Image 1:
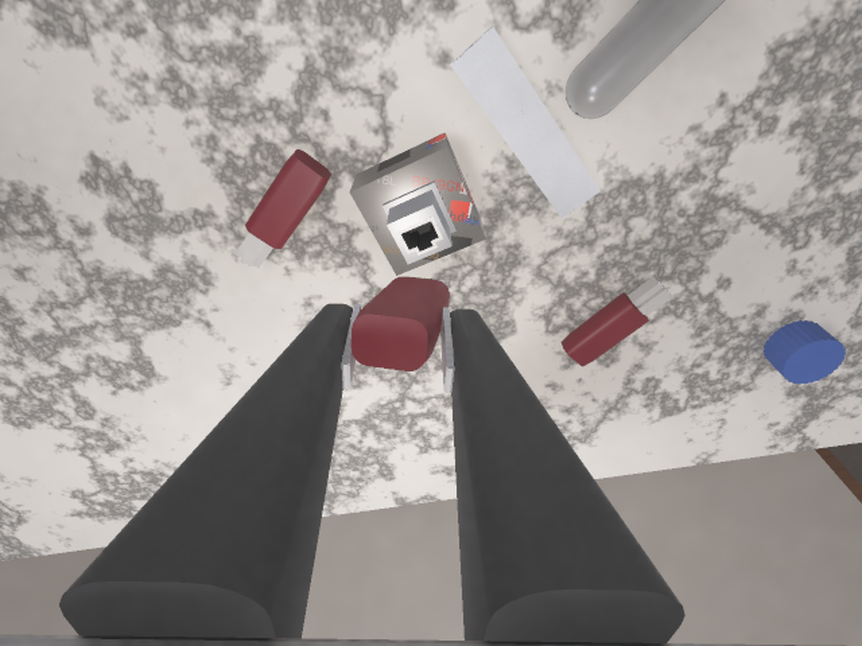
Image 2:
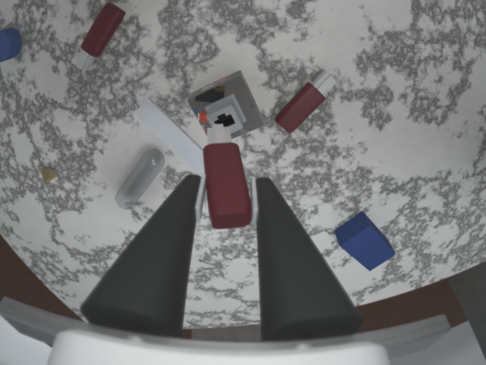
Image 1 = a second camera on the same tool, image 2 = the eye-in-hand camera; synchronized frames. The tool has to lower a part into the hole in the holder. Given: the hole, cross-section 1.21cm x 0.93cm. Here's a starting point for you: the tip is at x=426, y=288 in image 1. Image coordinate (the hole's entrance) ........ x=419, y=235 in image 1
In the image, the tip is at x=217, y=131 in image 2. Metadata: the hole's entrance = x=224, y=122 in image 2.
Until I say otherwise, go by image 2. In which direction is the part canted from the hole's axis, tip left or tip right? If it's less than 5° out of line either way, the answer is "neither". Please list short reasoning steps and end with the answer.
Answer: Tip at x=217, y=131
50 mm back along its center line: x=230, y=211
If it were straight, that would be at x=208, y=185
The difference has a component of 26.2 px right
At about 2.55 px/mm, that's 26.2 / 2.55 = 10.3 mm
Its back end leans asin(10.3 / 50) = 12° that way, so its tip points left
=> left

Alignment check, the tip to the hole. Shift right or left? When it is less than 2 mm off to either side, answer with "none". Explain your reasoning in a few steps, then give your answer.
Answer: Tip at x=217, y=131, hole at x=224, y=122
Gap along the axis ≈ 28.1 mm
Pushed straight in, it lands at x=221, y=114
Its miss has a component of 4.8 px left
Scale that way ≈ 1.58 px/mm
Offset = 4.8 / 1.58 = 3.0 mm
=> right

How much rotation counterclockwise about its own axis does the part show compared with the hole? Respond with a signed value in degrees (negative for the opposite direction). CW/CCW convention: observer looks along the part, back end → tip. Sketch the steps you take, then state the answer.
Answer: Across its tip, its midline runs from x=207, y=132 to x=228, y=131
Matched to the hole, that would run from x=208, y=136 to x=227, y=127
So it's rolled about 28° clockwise
=> -28

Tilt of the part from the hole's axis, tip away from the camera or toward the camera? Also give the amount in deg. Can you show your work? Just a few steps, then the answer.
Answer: Tip at x=217, y=131
50 mm back along its center line: x=230, y=211
If it were straight, that would be at x=208, y=185
The difference has a component of 27.9 px away from the camera
At about 2.01 px/mm, that's 27.9 / 2.01 = 13.9 mm
Its back end leans asin(13.9 / 50) = 16° that way, so its tip points toward the camera
=> toward, 16°

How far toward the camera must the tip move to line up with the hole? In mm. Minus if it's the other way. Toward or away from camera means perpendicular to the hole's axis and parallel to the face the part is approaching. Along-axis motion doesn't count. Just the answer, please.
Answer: -5.1

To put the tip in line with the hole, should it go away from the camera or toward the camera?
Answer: away
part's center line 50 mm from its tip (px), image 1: x=393, y=336
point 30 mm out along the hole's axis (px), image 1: x=419, y=276
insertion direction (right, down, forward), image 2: [-0.01, -0.56, 0.83]
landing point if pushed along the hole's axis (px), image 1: x=425, y=249
